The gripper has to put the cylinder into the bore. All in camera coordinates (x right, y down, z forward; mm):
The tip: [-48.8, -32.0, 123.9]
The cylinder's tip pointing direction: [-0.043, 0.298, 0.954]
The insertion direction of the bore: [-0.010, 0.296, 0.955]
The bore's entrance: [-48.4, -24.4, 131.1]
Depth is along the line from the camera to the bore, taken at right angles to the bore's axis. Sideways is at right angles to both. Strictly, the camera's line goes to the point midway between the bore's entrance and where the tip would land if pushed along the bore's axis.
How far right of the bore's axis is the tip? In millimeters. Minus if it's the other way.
2.6
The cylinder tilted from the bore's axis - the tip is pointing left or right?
left
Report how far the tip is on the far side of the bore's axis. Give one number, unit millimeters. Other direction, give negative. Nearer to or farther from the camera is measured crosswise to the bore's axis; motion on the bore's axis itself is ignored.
4.4
